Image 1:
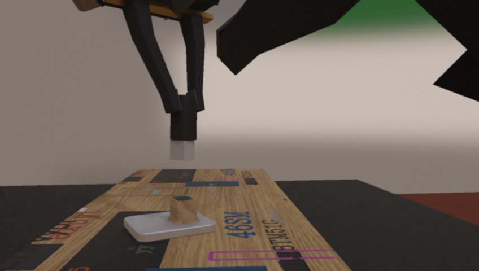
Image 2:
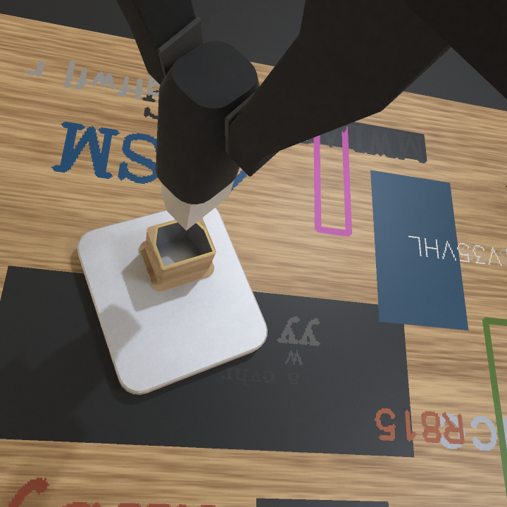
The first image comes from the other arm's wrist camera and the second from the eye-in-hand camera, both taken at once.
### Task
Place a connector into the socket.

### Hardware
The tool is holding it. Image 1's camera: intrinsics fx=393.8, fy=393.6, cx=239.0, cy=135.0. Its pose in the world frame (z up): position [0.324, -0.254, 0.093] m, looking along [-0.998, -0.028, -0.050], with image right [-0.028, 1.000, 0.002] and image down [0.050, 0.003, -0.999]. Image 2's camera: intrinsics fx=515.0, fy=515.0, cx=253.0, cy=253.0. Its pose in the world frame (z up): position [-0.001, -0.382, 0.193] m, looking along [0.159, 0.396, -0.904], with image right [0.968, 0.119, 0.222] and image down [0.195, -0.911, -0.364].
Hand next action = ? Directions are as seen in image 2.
Roll the connector 22 deg clockwise, as seen from its tail end. Then push it straight in.
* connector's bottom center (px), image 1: (183, 159)
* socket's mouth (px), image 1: (183, 198)
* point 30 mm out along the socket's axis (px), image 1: (183, 162)
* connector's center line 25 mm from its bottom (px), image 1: (183, 129)
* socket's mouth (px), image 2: (181, 240)
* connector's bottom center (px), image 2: (192, 197)
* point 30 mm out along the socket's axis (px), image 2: (191, 202)
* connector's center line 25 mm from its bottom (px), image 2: (200, 150)
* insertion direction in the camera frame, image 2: [-0.22, 0.36, 0.90]
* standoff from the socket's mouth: 32 mm
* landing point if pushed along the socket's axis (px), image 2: (181, 240)
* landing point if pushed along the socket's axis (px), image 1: (183, 198)
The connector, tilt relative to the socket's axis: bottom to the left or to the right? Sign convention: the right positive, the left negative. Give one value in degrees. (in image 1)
-1
